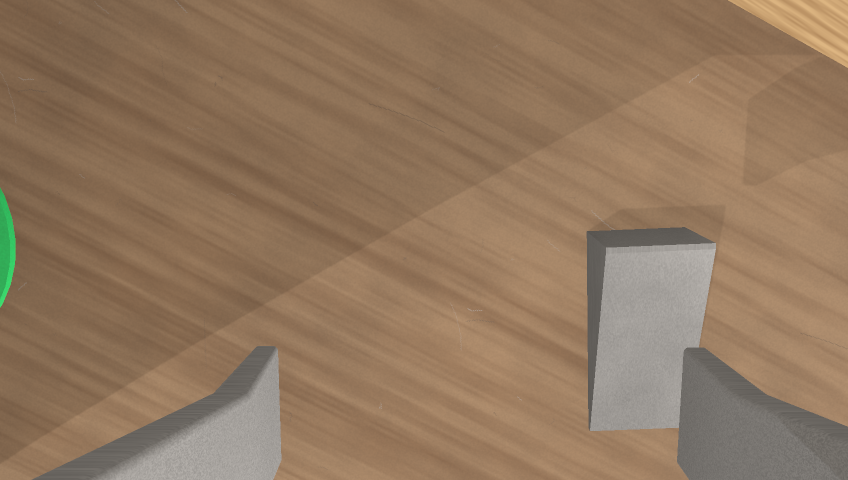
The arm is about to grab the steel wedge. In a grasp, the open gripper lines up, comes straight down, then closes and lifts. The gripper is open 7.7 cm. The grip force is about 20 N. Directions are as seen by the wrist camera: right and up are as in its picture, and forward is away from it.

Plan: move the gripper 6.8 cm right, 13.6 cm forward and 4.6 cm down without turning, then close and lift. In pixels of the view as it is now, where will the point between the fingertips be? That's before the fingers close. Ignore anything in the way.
(642, 456)

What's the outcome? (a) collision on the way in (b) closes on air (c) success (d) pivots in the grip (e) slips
b

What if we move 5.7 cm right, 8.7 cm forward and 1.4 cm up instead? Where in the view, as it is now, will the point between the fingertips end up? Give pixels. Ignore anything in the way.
(649, 301)

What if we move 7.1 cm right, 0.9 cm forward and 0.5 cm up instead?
(822, 371)

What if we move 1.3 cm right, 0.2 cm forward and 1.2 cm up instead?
(544, 341)

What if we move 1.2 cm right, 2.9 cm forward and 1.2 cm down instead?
(524, 432)
